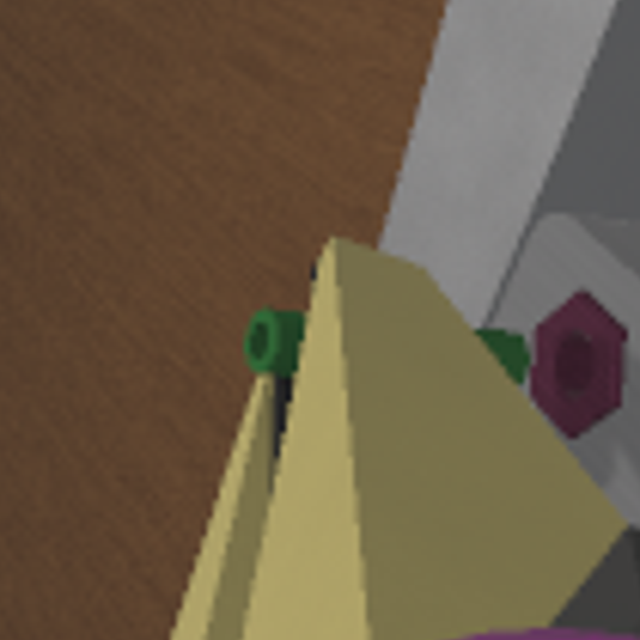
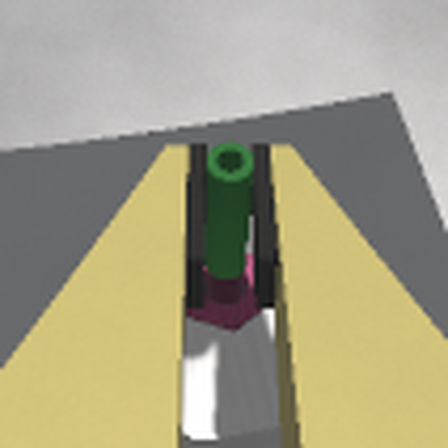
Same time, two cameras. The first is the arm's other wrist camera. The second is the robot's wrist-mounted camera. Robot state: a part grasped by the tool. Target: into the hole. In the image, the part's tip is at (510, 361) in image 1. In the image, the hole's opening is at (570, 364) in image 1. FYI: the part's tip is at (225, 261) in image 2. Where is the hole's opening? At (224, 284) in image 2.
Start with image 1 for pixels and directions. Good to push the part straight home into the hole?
Yes. It's lined up and straight, so slide it straight in.
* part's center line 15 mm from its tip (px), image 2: (228, 212)
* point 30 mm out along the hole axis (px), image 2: (229, 185)
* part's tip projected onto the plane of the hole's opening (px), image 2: (224, 284)
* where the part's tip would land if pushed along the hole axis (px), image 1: (570, 364)
